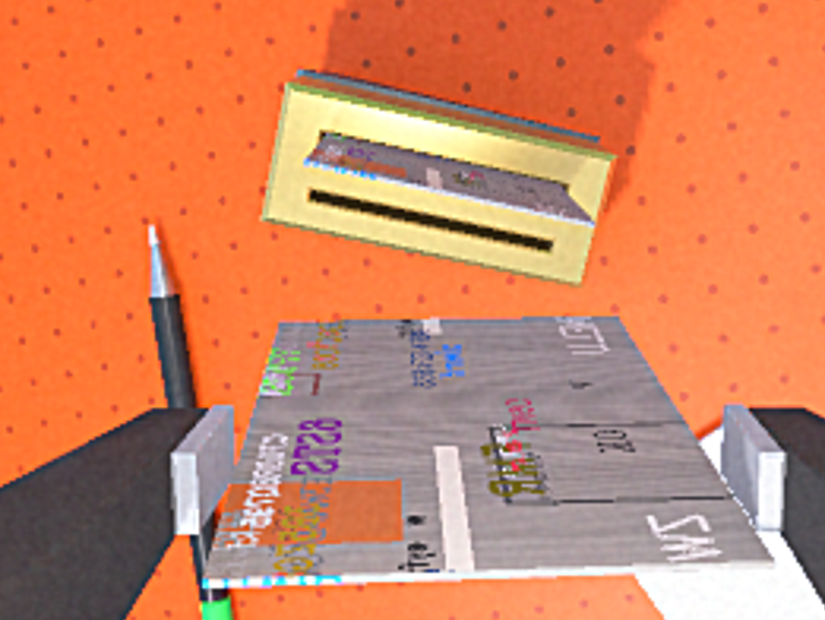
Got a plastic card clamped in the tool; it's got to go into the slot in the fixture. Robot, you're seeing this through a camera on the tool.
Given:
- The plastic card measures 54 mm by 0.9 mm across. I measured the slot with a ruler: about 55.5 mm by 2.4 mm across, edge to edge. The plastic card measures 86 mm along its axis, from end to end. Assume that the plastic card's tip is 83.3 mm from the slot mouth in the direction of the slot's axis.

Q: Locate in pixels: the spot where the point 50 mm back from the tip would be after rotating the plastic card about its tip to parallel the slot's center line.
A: (461, 414)
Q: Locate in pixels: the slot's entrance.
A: (432, 221)
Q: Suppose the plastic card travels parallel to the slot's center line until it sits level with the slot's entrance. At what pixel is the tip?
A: (440, 237)
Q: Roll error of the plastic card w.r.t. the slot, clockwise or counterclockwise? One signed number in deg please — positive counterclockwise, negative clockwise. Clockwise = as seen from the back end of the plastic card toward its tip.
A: 13
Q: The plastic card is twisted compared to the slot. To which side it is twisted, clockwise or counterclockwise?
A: Counterclockwise
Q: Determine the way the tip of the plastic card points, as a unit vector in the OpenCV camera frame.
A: [-0.08, -0.29, 0.95]
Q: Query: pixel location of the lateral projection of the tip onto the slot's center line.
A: (440, 299)
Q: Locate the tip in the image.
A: (450, 320)
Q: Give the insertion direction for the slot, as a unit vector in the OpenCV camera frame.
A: [-0.06, -0.24, 0.97]
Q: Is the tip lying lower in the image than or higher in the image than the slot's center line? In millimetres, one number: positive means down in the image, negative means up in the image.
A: 3.5
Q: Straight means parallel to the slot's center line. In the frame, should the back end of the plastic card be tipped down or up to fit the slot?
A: up
